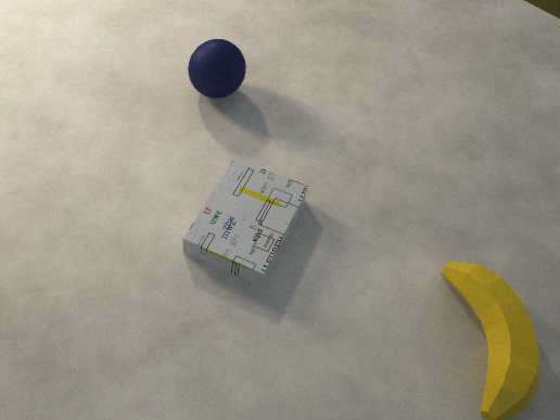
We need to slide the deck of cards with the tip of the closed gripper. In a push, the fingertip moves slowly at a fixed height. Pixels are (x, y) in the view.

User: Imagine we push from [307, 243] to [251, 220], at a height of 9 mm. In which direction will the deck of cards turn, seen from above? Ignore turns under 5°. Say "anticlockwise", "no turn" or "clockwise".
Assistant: no turn

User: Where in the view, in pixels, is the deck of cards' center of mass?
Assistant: [246, 218]
